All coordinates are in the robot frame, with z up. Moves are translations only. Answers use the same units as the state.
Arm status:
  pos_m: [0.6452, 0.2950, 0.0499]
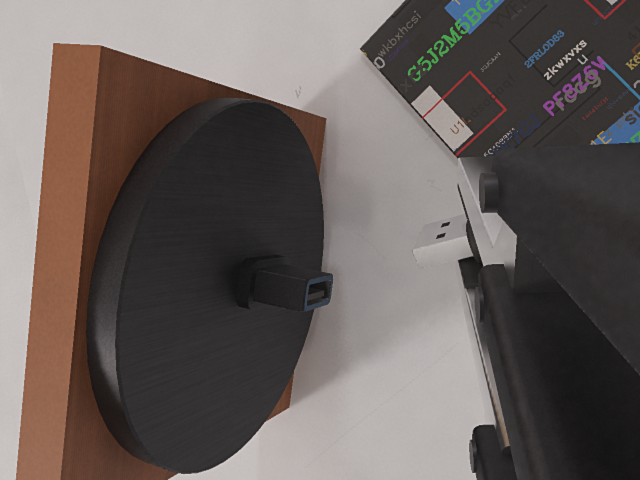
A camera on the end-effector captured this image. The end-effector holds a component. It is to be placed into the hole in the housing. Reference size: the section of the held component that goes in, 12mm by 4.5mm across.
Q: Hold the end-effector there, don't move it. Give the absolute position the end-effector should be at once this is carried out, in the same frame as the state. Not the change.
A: [0.6452, 0.2950, 0.0499]
